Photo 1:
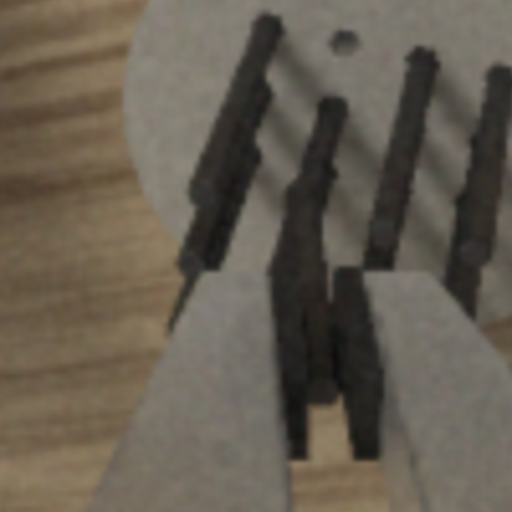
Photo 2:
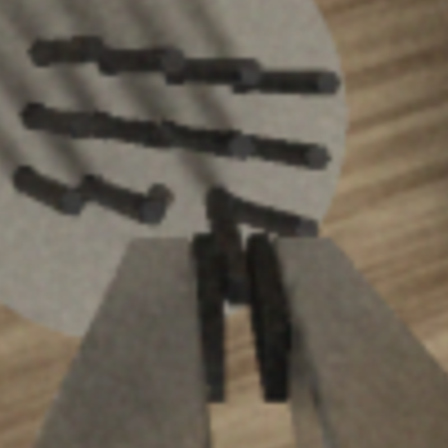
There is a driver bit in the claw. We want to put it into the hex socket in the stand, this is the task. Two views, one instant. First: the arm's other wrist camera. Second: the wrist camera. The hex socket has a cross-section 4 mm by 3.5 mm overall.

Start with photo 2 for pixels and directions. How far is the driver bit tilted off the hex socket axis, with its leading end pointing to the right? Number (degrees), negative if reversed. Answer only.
11.1
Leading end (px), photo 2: x=217, y=197
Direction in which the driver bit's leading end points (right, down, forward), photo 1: [0.02, -0.44, 0.90]

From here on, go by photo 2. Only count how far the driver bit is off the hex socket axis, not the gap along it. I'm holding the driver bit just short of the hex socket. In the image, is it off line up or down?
up
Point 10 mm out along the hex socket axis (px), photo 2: x=175, y=202
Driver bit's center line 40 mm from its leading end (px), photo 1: x=321, y=376
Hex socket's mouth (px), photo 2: x=159, y=197
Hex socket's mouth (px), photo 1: x=345, y=45
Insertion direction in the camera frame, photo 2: [-0.17, -0.12, 0.98]
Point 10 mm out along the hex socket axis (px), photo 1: x=333, y=84
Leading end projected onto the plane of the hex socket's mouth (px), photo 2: x=163, y=181

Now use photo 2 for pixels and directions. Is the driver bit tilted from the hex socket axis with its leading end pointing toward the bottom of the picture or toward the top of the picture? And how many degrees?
Up, 7.5°

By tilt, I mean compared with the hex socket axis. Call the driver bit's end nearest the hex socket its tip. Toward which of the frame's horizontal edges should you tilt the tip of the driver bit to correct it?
Toward the bottom edge
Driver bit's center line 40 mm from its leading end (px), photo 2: x=236, y=284
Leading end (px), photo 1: x=300, y=191
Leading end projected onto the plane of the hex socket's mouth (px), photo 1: x=340, y=61

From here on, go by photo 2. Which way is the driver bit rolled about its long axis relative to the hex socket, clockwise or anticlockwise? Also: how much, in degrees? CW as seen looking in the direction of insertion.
Unclear from this view: somewhere between 9.0° clockwise and 33.0° anticlockwise. A closer look or another angle would help.
